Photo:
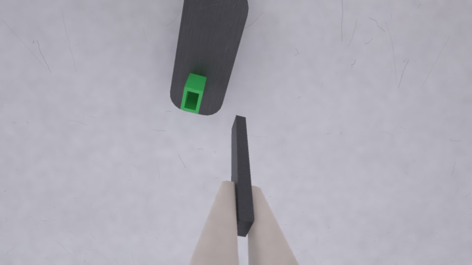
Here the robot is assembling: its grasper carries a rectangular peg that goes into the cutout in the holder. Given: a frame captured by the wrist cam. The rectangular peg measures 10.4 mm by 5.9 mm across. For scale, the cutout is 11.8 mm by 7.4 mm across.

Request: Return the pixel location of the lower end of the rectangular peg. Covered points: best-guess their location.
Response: (238,122)
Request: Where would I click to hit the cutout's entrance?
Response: (191,100)
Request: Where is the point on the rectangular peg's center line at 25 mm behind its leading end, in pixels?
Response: (239,148)
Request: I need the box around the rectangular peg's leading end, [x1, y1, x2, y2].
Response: [232, 115, 244, 130]
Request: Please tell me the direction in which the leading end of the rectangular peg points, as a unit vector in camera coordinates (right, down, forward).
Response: [-0.01, -0.57, 0.82]
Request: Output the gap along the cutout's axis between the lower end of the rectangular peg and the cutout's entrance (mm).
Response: 11.6
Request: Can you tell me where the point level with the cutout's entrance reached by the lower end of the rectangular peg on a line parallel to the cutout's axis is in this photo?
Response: (237,113)
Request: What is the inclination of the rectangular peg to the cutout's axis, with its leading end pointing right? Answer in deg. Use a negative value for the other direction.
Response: 0.3
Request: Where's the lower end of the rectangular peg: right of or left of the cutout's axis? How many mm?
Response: 29.9 mm right
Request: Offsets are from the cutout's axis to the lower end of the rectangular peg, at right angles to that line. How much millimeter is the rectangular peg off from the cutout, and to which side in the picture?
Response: 29.9 mm to the right
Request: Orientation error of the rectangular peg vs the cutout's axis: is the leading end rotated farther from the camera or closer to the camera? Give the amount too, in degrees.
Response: 2.5° closer
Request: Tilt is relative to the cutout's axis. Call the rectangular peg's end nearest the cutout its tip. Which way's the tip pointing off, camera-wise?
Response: Toward the camera.
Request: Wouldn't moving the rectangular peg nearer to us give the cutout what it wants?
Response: Yes
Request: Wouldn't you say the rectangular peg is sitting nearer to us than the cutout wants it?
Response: No
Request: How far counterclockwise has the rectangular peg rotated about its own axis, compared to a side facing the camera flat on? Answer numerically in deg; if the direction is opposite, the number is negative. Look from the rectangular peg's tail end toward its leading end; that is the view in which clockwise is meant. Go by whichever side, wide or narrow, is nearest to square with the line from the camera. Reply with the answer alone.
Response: -18.2
